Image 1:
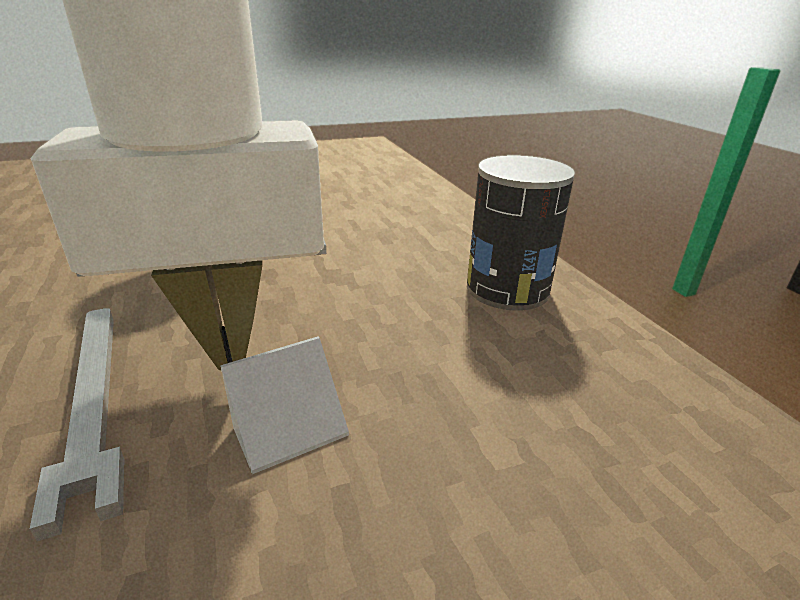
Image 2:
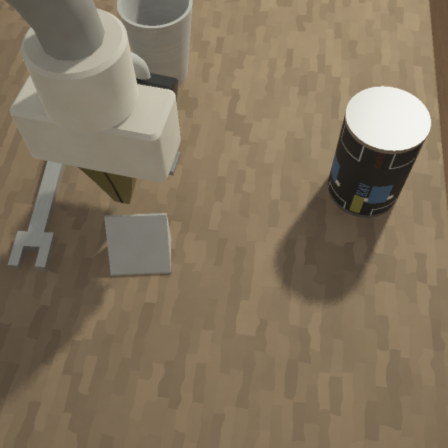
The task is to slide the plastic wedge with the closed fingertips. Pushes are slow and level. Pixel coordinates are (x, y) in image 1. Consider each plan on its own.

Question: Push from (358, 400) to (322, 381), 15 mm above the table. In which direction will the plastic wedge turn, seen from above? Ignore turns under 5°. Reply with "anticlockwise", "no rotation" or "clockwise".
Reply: anticlockwise

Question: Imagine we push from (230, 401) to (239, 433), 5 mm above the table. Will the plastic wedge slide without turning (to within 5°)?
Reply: No.

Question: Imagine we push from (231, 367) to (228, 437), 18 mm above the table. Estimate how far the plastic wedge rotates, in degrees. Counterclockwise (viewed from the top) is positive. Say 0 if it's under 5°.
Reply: 48

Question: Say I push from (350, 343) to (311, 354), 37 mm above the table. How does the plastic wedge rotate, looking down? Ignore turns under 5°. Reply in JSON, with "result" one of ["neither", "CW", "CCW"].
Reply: {"result": "CCW"}
